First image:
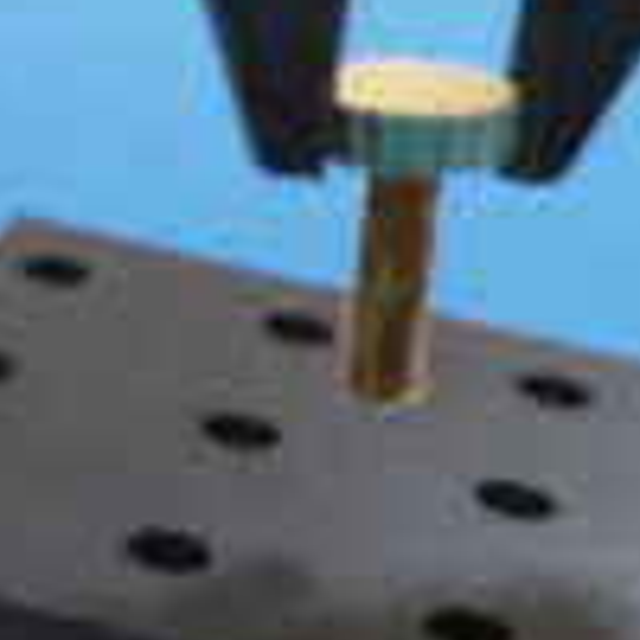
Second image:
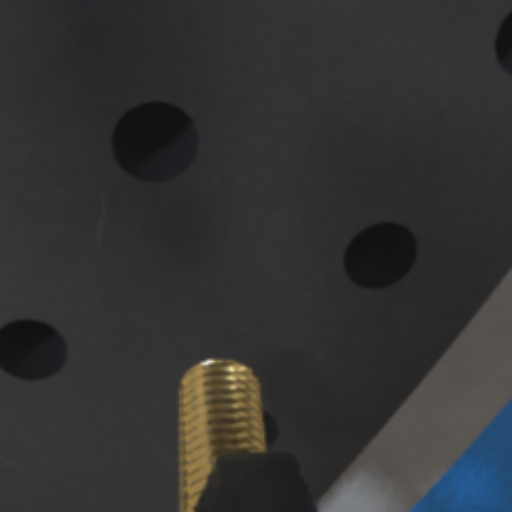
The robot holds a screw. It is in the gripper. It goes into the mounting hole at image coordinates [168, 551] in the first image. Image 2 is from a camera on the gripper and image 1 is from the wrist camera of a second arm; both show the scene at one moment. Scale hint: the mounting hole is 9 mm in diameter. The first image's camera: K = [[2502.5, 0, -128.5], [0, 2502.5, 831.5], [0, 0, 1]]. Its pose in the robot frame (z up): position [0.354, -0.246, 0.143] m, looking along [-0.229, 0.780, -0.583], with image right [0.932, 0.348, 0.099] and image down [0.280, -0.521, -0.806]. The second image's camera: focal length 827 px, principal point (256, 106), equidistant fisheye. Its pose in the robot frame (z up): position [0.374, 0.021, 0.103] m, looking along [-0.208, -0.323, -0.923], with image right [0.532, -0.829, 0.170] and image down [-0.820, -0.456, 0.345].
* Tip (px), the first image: (378, 396)
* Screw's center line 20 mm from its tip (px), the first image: (401, 194)
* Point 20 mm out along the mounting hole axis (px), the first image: (204, 365)
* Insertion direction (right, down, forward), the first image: [-0.10, 0.81, 0.58]
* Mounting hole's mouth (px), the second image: (244, 434)
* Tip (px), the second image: (219, 385)
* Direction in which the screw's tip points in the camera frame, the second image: [-0.07, -0.42, 0.91]
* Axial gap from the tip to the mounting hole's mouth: 14.3 mm
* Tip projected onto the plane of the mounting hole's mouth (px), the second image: (202, 306)
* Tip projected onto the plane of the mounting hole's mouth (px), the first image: (347, 524)
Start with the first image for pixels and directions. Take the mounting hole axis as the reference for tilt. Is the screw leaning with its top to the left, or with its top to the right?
Top to the left
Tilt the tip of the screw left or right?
Left
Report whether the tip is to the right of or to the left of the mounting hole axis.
Right
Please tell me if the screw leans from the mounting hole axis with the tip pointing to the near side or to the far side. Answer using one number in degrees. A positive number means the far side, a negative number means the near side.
-3
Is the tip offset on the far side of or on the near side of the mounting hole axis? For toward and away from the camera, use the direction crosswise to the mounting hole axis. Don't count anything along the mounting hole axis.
Far side
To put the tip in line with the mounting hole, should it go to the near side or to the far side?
Near side
